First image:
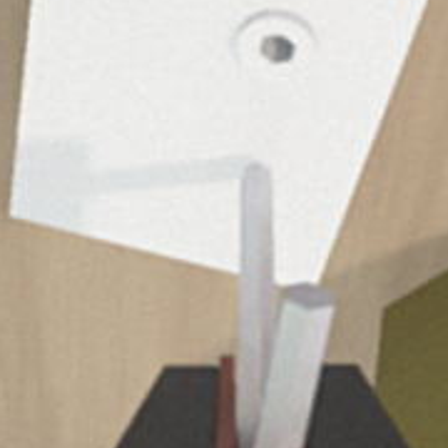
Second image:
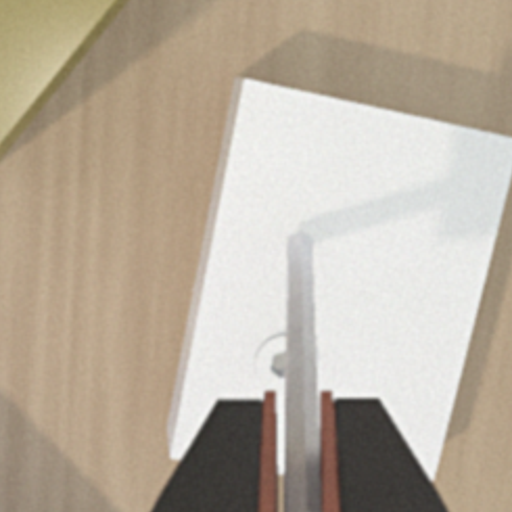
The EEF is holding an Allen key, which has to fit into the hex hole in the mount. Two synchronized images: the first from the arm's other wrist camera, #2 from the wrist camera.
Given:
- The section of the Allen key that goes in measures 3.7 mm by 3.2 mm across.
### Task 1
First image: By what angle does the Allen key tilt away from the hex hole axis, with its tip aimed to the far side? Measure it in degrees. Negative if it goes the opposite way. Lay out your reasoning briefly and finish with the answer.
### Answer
Tip at (256, 175)
30 mm back along its center line: (257, 322)
If it were straight, that would be at (212, 390)
The difference has a component of 62.0 px to the near side
At about 6.65 px/mm, that's 62.0 / 6.65 = 9.3 mm
Its rear end leans asin(9.3 / 30) = 18° that way, so its tip points to the far side
So: 18
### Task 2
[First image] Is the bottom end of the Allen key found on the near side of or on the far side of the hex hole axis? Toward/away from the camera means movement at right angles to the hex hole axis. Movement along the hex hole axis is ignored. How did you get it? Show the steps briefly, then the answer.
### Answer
The first image: tip at (256, 175), hex hole at (276, 50)
The second image: tip at (299, 242), hex hole at (284, 365)
Let g be the gap along the axis, d the offset away from the first image's camera, and s the offset to the right in the first image
s ≈ 0.6 mm
In the first image it looks 13.5 mm out along the axis: 0.63 g + 0.78 d = 13.5
In the second image it looks -13.4 mm out along the axis: 0.3 g - 0.79 d - 0.54 s = -13.4
Solving: g = 0.6 mm, d = 16.8 mm
So: far side
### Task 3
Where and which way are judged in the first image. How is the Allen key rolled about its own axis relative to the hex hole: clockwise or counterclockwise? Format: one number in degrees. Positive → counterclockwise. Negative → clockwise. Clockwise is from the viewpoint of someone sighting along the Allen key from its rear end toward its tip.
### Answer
4
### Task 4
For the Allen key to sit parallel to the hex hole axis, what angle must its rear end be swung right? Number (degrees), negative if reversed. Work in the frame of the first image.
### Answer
-5
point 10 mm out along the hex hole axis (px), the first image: (262, 116)
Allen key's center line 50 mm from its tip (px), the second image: (302, 481)
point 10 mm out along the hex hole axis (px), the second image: (295, 385)
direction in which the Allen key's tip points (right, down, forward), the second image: [-0.01, -0.54, 0.84]
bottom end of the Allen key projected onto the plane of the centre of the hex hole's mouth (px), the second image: (298, 241)
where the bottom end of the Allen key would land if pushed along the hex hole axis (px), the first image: (257, 171)
